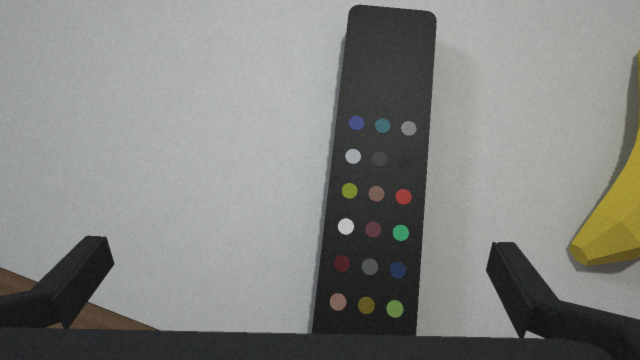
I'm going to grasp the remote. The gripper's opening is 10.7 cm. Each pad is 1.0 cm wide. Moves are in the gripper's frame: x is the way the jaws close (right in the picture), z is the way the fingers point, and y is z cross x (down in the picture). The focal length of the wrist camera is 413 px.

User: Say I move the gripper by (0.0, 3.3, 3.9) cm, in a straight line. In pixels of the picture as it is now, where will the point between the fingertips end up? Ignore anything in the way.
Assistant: (307, 257)

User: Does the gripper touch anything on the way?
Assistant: No.

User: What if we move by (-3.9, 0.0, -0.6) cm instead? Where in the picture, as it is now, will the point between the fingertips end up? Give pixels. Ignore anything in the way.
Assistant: (154, 264)

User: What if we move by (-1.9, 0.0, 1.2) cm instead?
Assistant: (240, 228)

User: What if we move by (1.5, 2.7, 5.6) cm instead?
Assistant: (343, 222)

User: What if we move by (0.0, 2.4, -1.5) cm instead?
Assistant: (296, 356)
